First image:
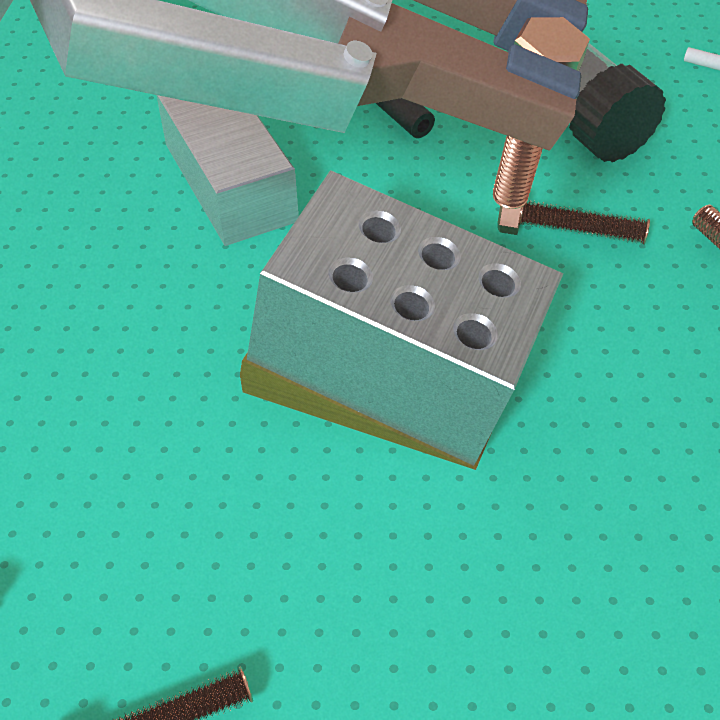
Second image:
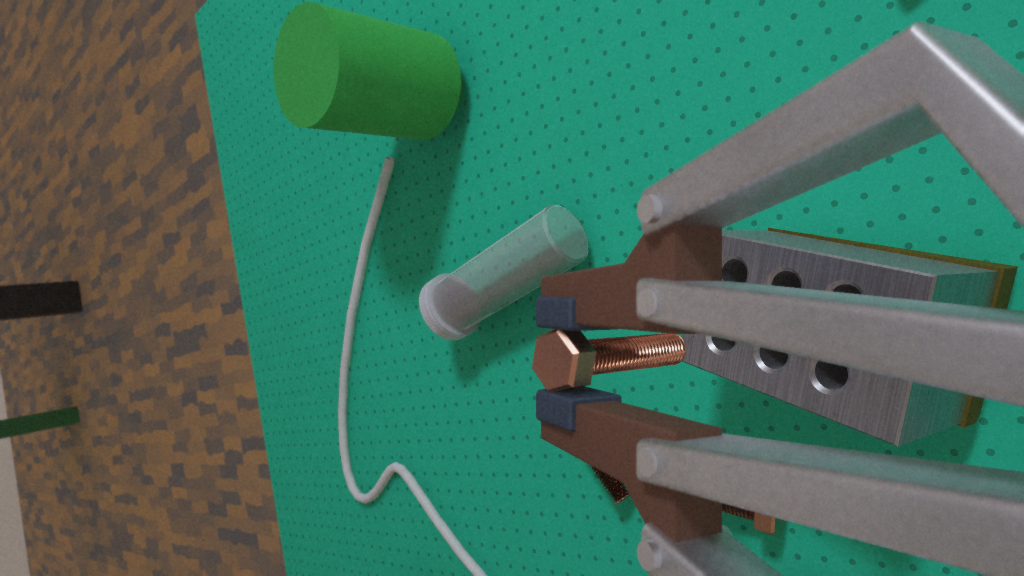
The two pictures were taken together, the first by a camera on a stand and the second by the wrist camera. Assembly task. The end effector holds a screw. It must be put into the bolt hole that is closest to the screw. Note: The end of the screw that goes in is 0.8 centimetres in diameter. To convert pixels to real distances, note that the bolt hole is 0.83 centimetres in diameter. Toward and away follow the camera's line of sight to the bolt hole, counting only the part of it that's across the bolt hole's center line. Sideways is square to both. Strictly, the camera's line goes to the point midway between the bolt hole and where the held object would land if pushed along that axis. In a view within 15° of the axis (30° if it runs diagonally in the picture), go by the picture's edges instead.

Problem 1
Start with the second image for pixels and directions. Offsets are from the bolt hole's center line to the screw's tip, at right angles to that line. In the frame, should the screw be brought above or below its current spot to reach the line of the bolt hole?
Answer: Above
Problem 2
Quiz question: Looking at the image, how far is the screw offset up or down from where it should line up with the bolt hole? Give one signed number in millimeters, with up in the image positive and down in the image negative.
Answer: -1.5 mm
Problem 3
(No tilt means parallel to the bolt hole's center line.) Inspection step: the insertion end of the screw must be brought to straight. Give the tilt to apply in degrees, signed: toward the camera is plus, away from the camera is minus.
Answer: 6°
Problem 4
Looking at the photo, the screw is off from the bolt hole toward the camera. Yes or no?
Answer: Yes
